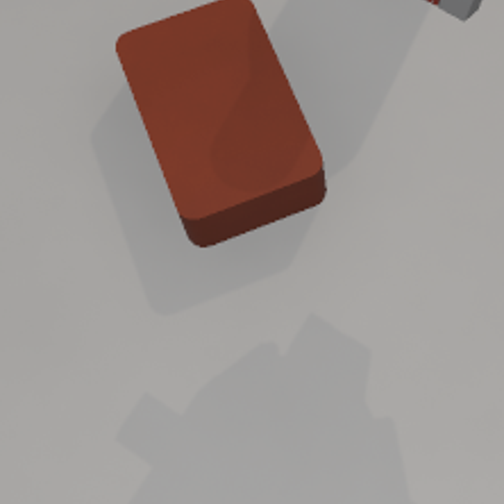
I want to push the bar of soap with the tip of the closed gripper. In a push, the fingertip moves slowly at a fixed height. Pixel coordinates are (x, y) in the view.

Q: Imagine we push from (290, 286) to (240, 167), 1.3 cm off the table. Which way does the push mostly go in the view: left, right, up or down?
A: up

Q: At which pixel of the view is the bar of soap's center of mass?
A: (221, 118)

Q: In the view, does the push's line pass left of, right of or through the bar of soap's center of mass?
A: Through it

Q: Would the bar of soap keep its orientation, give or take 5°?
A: Yes.
